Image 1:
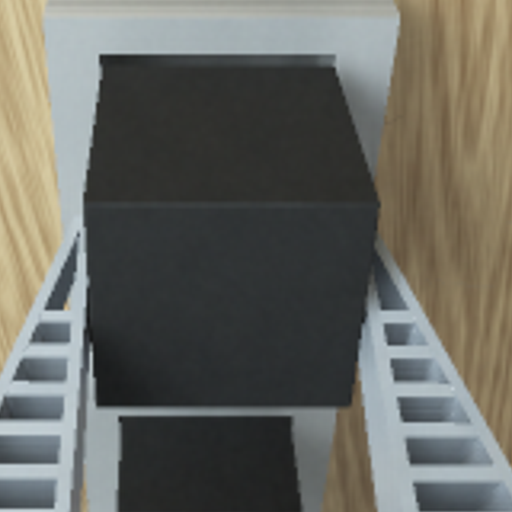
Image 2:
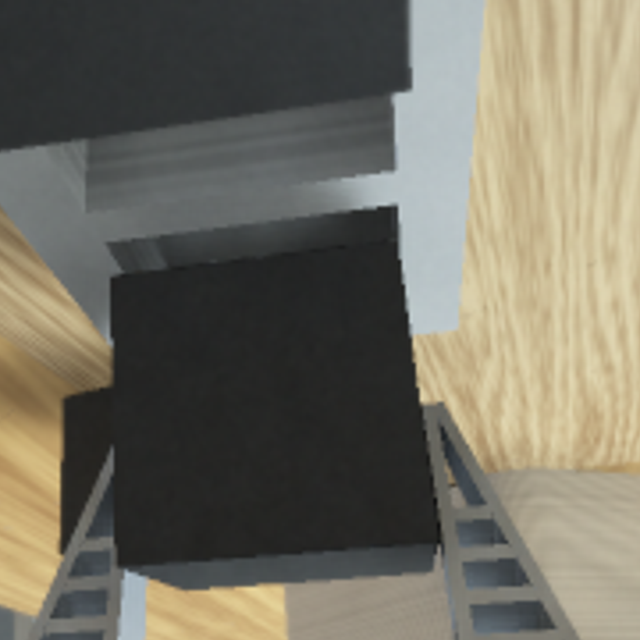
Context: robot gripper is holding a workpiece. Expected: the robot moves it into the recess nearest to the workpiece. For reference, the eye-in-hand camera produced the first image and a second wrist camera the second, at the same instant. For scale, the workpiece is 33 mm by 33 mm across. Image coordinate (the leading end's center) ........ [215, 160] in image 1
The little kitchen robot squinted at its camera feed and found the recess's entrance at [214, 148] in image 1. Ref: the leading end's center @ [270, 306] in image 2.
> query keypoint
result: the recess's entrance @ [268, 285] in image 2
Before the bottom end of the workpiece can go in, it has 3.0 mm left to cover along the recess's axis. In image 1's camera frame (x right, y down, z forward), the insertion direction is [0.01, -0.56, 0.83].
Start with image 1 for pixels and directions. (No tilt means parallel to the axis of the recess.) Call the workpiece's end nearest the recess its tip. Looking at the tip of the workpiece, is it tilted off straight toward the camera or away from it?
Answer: Away

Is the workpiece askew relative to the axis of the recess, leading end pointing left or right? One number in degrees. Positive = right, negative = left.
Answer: -0.3
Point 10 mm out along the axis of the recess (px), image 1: [217, 190]
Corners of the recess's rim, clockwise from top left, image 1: [99, 54], [336, 53], [315, 231], [108, 230]
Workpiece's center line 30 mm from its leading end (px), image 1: [225, 298]
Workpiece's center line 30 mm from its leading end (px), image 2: [289, 546]
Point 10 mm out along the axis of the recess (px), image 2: [273, 357]
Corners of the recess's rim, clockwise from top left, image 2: [104, 242], [398, 204], [403, 320], [170, 346]
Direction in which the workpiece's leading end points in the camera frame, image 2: [-0.05, -0.93, 0.37]
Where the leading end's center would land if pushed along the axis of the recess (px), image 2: [268, 285]
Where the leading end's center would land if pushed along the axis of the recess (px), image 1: [214, 148]

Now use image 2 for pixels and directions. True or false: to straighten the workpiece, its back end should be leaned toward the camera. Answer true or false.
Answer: true

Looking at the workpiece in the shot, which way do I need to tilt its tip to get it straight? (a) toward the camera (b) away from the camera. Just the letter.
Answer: b
